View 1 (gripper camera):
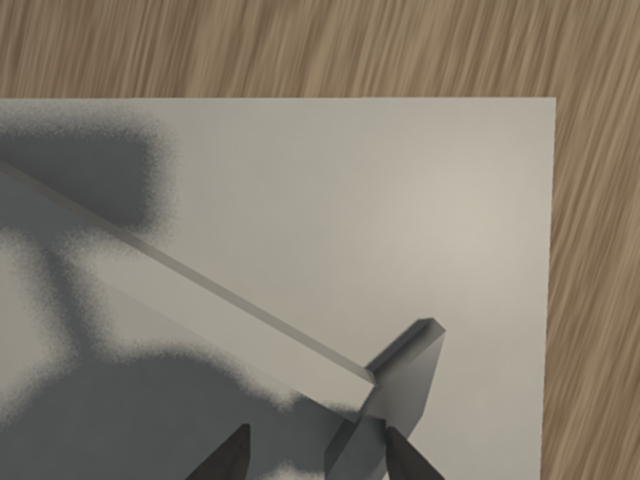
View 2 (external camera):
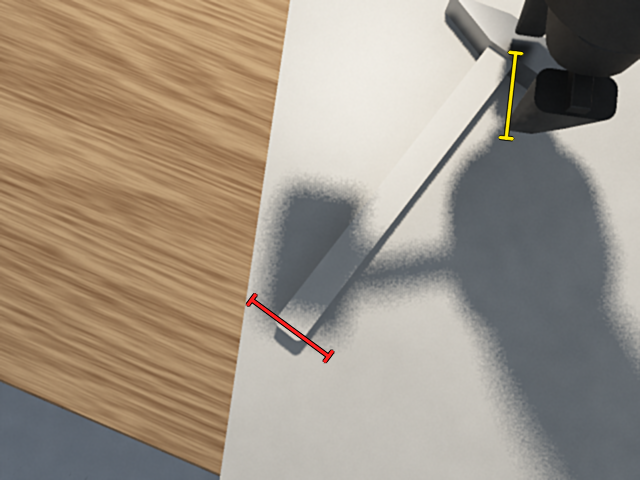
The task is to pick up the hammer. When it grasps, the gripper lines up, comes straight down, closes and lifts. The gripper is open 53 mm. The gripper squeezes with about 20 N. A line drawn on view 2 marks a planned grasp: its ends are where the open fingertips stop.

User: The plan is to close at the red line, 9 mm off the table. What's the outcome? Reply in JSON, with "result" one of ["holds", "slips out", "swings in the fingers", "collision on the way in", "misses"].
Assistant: {"result": "swings in the fingers"}
